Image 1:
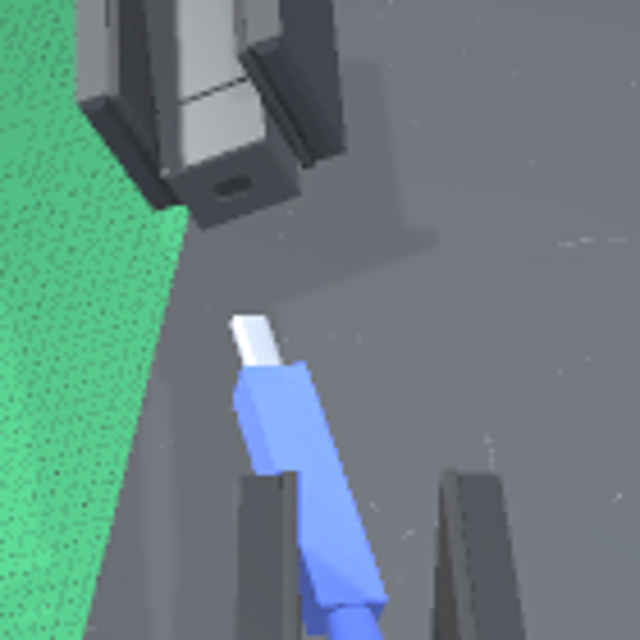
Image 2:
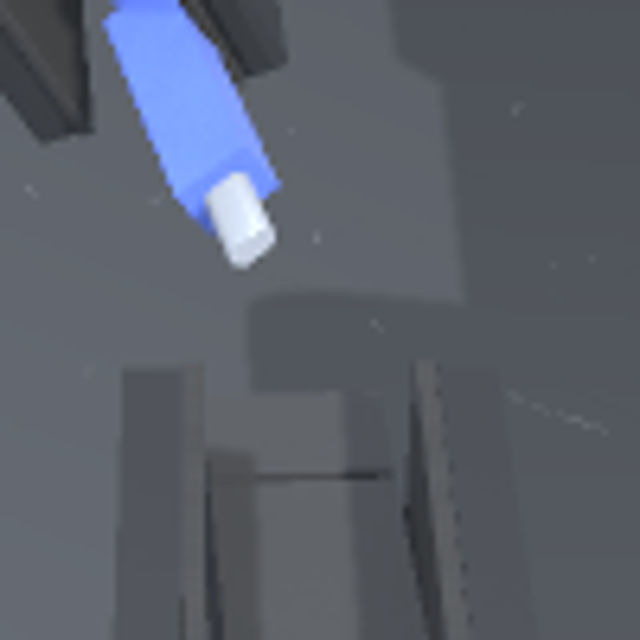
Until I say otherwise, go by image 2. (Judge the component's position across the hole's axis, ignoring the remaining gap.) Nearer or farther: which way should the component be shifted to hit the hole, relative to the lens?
Farther
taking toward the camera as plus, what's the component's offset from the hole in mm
+3 mm
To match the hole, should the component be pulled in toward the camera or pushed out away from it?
Pushed out
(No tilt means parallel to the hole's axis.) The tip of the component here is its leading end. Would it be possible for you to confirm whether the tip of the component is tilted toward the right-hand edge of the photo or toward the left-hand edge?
It is tilted toward the right-hand edge.
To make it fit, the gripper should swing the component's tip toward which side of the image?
Left
